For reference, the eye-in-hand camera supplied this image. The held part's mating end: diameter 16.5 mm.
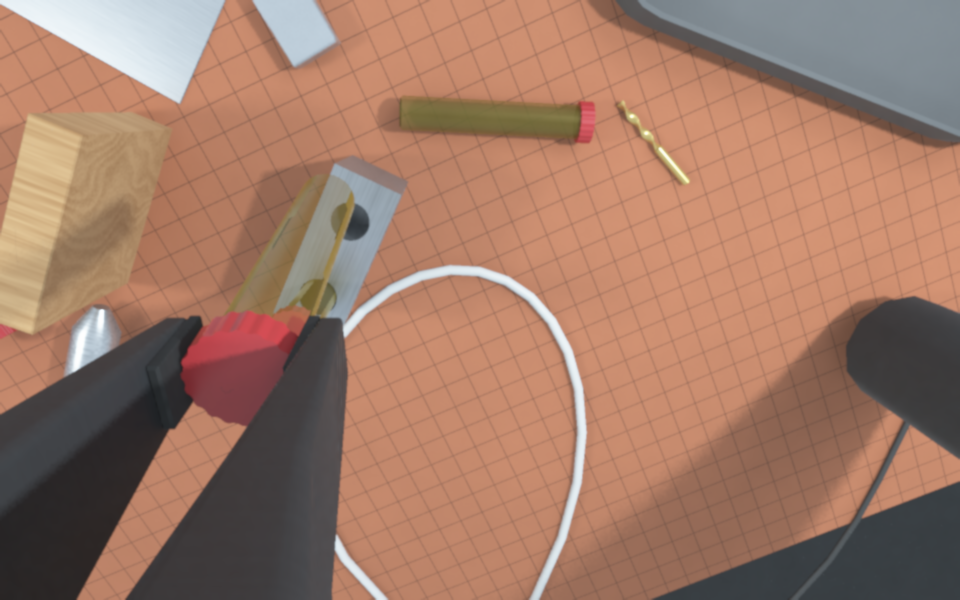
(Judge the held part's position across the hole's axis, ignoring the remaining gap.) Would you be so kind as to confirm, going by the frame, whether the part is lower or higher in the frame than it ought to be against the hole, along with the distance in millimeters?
Higher, 22.3 mm
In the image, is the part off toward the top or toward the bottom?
Top
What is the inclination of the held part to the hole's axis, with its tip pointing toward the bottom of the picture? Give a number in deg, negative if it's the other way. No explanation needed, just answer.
-11
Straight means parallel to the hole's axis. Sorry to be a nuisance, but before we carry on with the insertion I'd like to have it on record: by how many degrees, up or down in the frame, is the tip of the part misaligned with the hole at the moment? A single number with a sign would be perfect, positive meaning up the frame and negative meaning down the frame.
+11°
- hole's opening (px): (350, 221)
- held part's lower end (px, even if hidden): (328, 199)
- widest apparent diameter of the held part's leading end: 50 px
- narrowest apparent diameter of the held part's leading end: 44 px
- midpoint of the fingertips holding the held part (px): (260, 344)
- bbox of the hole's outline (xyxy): [330, 202, 369, 240]
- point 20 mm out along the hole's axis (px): (343, 229)
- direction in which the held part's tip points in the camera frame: [-0.05, -0.48, 0.88]
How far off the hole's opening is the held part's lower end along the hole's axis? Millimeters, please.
Hard to tell when looking along the axis: roughly 71 to 102 mm. A look from the side would help.
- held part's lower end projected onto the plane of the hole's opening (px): (364, 171)
